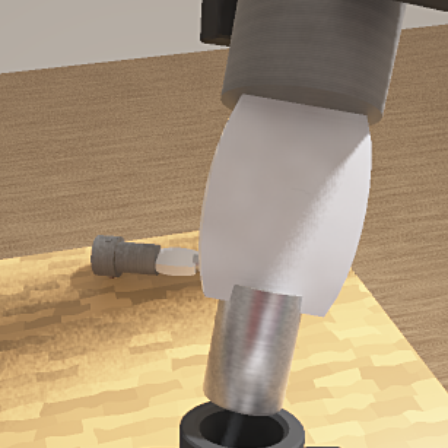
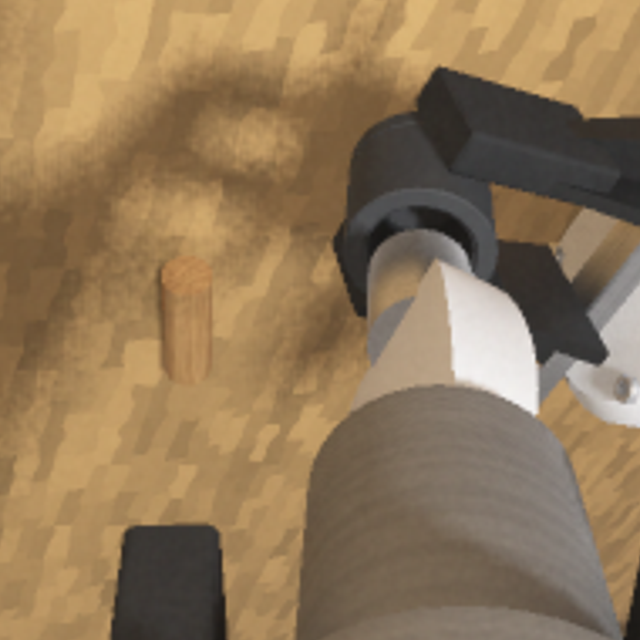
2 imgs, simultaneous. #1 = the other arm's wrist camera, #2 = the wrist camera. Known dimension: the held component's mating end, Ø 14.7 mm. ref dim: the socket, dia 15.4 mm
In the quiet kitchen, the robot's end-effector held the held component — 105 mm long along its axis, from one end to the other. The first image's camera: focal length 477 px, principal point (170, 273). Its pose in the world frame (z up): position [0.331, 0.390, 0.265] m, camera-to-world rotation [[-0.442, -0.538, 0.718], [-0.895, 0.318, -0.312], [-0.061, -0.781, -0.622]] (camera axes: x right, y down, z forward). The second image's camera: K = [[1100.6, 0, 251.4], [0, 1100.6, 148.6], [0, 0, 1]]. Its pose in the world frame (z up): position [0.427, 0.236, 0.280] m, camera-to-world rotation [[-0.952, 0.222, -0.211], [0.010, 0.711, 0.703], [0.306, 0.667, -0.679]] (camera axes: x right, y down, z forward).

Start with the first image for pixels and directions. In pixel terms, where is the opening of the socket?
(241, 424)
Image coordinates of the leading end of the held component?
(241, 398)
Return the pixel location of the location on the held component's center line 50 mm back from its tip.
(296, 118)
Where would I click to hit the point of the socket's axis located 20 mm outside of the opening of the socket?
(242, 318)
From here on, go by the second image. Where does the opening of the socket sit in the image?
(419, 254)
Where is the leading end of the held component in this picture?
(419, 274)
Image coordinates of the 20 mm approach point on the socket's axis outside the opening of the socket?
(420, 343)
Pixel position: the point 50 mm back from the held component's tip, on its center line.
(440, 493)
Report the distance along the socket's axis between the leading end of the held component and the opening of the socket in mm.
4.9 mm
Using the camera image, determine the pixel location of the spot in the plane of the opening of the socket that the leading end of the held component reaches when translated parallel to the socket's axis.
(419, 254)
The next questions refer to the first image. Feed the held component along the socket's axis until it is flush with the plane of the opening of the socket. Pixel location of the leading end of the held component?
(241, 424)
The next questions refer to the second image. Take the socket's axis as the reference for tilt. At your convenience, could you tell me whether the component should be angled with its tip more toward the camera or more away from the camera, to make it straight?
Toward
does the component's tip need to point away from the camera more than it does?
no
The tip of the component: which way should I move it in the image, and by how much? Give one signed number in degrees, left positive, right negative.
-2°
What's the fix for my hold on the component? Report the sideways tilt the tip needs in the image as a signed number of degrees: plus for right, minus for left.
2°
